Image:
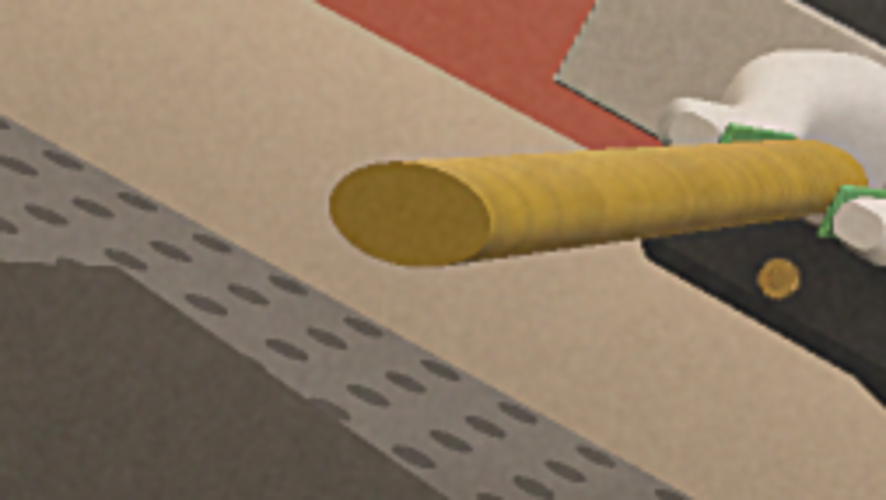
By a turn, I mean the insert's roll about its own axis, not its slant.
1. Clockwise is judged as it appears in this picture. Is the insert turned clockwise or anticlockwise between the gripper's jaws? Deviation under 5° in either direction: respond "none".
Anticlockwise

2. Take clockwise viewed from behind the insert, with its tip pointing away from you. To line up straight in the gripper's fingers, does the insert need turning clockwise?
No

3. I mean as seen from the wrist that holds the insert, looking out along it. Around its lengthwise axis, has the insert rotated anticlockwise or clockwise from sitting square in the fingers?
Clockwise
